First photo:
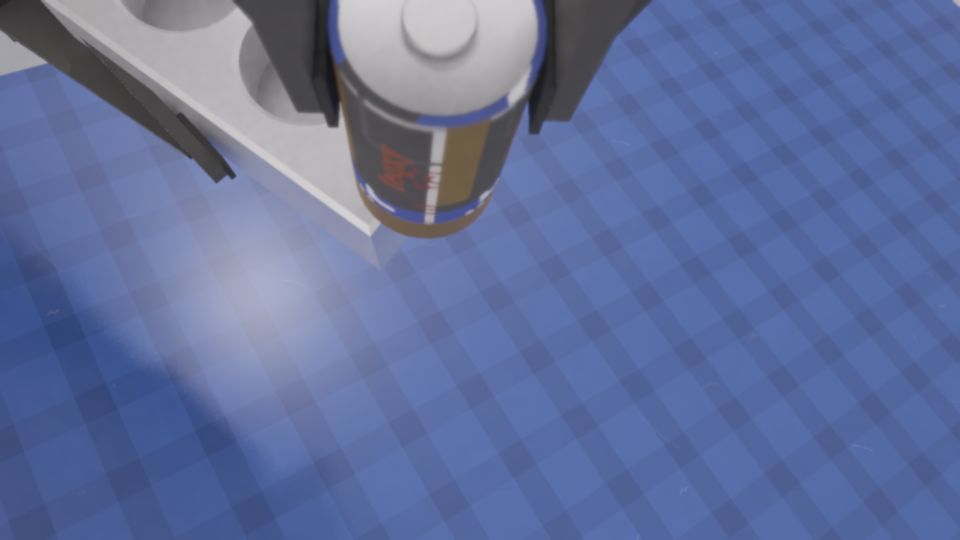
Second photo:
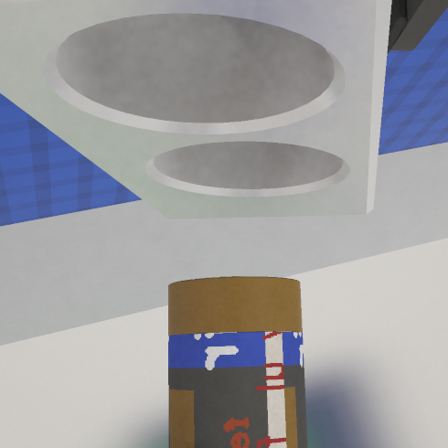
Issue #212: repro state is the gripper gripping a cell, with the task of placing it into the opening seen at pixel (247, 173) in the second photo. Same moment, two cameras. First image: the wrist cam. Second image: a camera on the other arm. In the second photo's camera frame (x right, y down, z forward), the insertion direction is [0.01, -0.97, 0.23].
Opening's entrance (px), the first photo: x=307, y=56
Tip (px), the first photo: x=426, y=170
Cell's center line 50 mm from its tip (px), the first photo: x=439, y=23
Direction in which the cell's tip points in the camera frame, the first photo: [-0.10, 0.22, 0.97]
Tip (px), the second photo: x=234, y=282
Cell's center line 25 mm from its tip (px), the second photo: x=237, y=415
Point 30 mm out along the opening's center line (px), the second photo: x=245, y=383
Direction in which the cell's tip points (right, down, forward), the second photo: [-0.03, -0.98, 0.22]
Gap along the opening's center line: 12.1 mm
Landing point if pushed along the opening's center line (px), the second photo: x=235, y=222
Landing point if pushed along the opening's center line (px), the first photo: x=426, y=190

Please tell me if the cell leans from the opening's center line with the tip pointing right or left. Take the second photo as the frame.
Left

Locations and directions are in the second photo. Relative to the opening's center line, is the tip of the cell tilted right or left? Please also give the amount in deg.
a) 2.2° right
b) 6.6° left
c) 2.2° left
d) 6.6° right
c

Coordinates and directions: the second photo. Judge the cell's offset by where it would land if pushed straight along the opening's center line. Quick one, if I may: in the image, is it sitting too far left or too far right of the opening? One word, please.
left

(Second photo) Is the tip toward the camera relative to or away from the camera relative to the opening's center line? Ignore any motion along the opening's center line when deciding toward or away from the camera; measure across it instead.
Away

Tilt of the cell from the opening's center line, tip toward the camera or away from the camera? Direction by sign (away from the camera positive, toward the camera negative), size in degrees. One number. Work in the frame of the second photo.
-0.5
